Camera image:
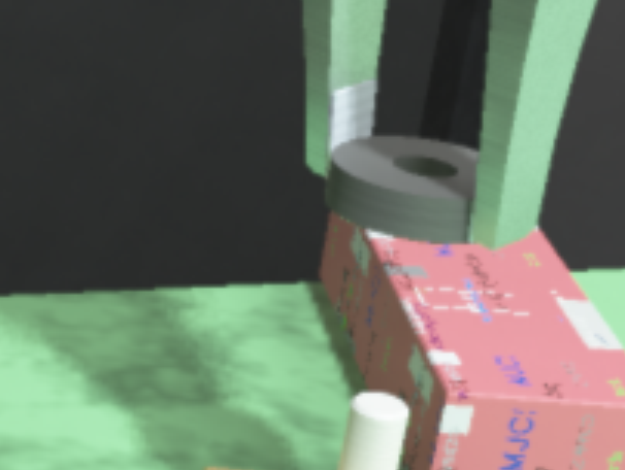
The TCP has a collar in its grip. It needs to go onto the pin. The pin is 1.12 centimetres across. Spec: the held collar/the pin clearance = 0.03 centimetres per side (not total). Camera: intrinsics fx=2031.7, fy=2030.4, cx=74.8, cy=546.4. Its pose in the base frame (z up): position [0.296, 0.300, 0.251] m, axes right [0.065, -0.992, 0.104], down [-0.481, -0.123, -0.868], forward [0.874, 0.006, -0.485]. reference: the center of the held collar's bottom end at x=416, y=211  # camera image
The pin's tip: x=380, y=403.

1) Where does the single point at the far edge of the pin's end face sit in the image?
x=382, y=393
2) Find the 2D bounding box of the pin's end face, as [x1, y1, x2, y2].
[355, 392, 405, 414]
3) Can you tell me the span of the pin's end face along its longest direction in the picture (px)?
50
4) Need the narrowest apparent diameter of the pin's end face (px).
20
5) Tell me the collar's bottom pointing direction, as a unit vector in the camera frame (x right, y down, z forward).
[-0.10, 0.87, 0.48]
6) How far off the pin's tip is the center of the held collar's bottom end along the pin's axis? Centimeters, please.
3.89 cm
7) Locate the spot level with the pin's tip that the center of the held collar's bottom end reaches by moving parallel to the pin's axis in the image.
x=379, y=402
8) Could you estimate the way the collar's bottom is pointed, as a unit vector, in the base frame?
[0.00, 0.00, -1.00]
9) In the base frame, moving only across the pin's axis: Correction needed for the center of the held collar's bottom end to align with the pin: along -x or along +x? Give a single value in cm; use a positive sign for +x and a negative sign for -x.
-0.02
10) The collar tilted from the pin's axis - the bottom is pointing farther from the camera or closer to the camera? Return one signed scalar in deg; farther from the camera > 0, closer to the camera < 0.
0
